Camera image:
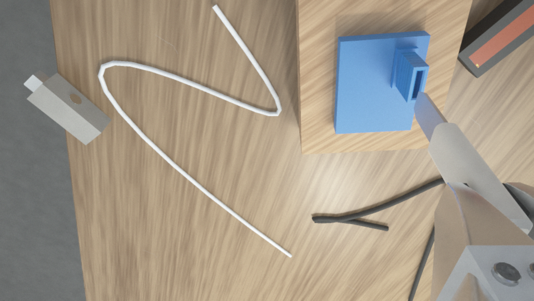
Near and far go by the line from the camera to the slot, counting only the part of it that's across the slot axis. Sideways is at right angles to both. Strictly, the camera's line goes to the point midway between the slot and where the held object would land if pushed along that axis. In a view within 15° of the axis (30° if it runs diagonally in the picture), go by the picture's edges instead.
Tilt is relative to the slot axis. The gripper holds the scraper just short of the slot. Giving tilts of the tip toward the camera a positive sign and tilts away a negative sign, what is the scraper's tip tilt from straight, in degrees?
-2.7°
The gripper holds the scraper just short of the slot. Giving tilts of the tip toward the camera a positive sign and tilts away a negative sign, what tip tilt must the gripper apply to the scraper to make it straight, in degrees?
+2.7°
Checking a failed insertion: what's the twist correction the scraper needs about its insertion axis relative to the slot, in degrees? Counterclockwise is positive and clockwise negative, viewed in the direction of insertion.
4.5°
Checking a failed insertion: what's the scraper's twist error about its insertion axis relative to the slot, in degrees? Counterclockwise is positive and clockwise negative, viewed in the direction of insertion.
-4.5°
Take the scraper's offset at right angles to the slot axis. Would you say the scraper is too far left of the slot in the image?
Yes
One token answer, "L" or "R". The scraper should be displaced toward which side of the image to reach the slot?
R
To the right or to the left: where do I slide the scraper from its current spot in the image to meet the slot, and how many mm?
To the right, 5.1 mm
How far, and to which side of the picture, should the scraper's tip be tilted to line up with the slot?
1.7° to the left
